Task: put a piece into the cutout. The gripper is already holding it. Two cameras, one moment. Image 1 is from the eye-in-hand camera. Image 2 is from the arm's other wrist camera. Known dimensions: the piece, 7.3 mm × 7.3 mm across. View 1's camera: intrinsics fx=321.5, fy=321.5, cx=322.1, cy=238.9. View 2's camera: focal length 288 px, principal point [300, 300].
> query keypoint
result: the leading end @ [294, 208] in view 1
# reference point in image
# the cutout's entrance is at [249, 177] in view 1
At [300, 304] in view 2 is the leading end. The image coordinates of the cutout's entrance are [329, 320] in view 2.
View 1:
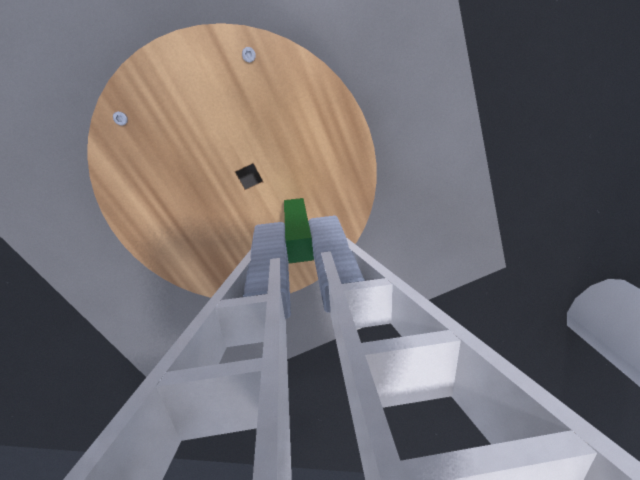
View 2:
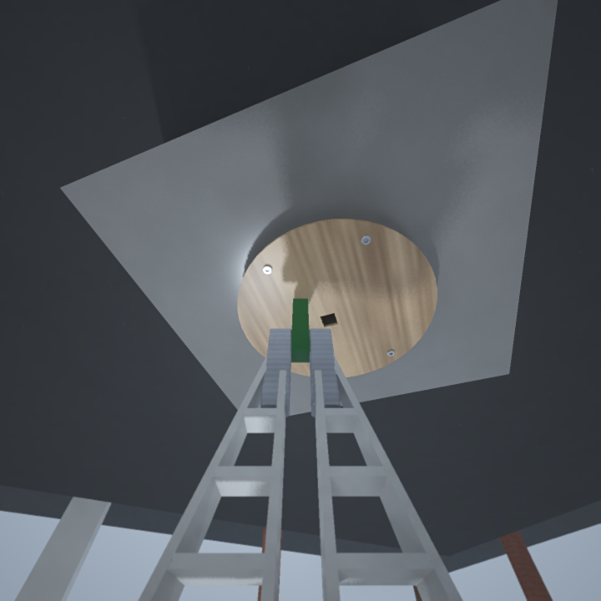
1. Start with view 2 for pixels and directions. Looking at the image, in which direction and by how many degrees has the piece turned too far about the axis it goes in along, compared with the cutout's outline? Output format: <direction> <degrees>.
clockwise 19
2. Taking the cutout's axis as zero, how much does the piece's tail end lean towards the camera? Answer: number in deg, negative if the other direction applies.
0
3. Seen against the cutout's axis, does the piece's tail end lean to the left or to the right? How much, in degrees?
0°
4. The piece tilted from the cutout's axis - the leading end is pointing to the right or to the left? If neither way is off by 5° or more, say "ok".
ok
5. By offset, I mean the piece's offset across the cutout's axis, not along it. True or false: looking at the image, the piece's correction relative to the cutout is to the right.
True
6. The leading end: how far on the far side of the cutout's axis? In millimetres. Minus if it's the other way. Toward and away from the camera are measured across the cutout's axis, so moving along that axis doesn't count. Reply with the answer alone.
-13.8
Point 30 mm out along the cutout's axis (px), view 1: [240, 205]
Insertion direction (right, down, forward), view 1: [-0.13, -0.43, 0.89]
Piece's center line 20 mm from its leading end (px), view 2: [300, 332]
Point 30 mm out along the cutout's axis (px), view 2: [334, 364]
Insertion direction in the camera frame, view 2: [0.01, -0.59, 0.81]
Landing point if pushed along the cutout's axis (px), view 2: [300, 300]
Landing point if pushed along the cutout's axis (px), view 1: [294, 205]
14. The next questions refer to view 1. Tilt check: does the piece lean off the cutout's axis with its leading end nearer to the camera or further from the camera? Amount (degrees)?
0°
